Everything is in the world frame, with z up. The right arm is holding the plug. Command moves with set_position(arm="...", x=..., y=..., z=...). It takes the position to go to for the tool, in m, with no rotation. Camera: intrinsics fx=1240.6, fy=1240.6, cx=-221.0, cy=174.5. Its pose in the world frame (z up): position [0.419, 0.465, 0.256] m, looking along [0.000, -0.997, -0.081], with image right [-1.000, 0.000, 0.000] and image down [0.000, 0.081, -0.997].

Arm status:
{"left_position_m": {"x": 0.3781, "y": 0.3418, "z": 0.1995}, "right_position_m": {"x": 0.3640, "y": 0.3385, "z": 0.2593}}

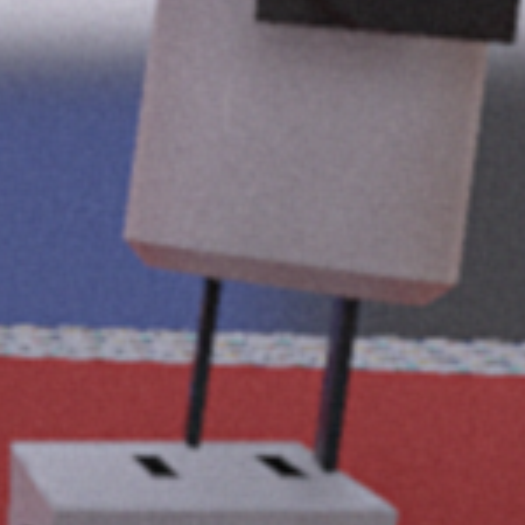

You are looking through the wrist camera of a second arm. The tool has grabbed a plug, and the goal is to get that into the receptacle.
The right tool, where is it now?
{"x": 0.3640, "y": 0.3385, "z": 0.2593}
